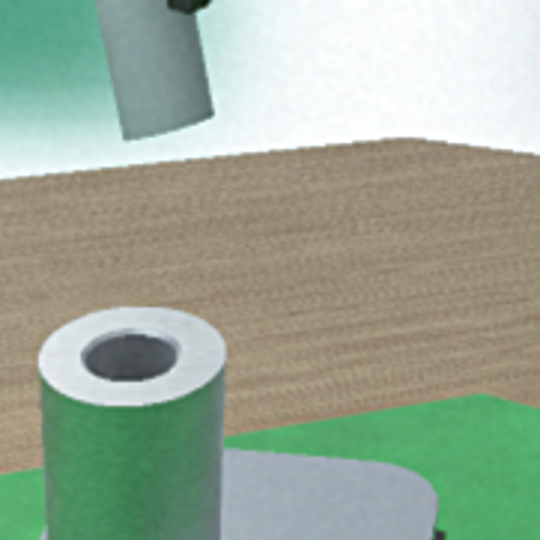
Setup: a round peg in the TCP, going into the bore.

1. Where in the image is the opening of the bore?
[131, 354]
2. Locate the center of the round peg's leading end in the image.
[168, 128]
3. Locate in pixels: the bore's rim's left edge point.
[85, 357]
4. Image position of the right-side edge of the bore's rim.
[178, 352]
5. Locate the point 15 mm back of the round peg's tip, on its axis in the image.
[149, 26]
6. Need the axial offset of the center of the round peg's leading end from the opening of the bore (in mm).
29.9 mm
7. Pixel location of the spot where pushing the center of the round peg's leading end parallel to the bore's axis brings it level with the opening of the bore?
[167, 302]
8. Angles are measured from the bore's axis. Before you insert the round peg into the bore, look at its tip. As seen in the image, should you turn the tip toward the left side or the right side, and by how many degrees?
The left side, 11 degrees
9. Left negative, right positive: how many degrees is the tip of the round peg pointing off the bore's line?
11°
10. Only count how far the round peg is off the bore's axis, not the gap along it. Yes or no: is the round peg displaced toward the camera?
No
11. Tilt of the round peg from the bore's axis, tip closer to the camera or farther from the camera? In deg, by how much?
closer, 21 degrees
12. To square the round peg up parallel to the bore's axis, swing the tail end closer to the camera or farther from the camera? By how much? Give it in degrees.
closer, 21 degrees
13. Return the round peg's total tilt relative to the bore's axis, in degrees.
24 degrees
